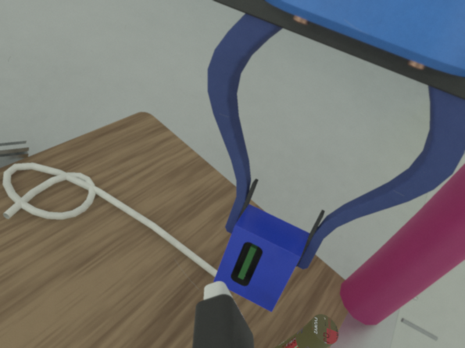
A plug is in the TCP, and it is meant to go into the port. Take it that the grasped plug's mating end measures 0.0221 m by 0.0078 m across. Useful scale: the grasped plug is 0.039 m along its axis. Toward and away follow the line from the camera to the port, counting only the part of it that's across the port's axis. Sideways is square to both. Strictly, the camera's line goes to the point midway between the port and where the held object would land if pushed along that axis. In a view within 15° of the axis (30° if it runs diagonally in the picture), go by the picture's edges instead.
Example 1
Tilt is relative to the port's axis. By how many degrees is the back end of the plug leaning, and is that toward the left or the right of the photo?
20°, toward the right.
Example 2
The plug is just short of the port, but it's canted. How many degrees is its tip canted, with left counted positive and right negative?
+20°
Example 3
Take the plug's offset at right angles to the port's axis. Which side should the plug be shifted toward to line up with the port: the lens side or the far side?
the lens side
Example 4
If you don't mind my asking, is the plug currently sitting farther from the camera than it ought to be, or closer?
farther
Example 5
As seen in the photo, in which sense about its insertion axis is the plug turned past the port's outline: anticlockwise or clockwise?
anticlockwise
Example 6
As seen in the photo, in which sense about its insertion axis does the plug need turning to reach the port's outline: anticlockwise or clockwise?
clockwise
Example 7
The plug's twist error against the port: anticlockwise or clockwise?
The twist error is anticlockwise.
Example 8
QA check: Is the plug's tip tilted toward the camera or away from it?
The tip is tilted 9° away from the camera.
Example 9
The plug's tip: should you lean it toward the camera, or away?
toward
